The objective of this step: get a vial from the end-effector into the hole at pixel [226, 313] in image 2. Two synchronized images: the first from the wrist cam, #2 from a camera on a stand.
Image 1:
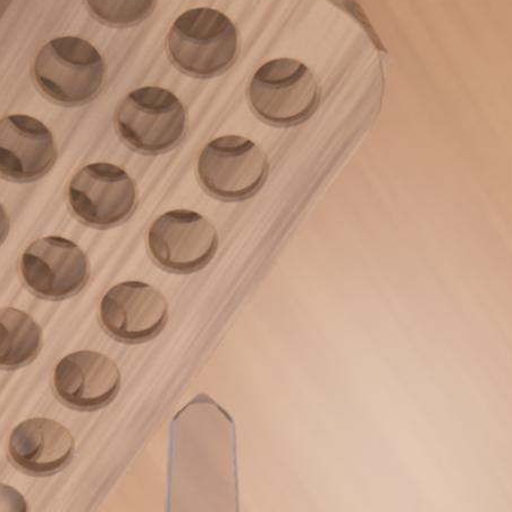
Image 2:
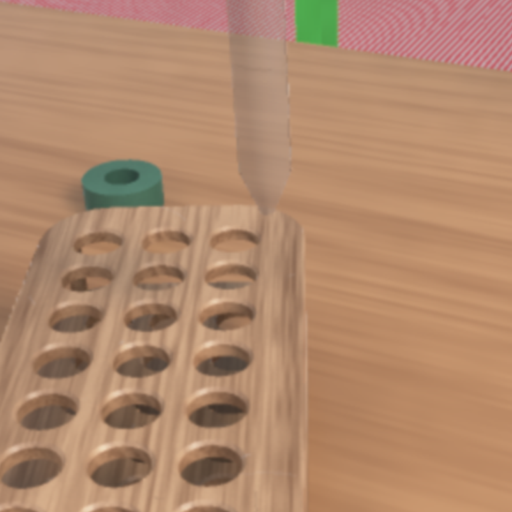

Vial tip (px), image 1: (202, 399)
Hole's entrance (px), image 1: (181, 241)
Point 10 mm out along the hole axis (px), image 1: (180, 263)
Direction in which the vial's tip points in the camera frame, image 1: [-0.04, -0.27, 0.96]
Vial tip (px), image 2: (267, 212)
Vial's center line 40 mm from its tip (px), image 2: (257, 27)
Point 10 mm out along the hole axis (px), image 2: (223, 277)
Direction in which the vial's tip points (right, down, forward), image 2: [0.04, 0.82, 0.58]
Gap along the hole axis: 32.6 mm
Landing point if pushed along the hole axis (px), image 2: (272, 338)
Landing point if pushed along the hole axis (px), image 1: (200, 310)
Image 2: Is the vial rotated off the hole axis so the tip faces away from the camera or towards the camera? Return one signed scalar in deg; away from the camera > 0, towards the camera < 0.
-1
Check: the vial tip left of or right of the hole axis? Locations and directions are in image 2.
Right
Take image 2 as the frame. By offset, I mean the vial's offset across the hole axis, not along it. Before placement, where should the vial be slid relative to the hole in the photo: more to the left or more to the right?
It should be slid more to the left.
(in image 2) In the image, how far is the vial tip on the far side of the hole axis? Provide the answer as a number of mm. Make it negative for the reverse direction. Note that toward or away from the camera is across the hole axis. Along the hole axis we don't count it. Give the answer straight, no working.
-11.5
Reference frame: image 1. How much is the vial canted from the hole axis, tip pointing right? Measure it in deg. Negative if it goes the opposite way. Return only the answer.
0
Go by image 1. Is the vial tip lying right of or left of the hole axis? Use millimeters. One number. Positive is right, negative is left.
4.0
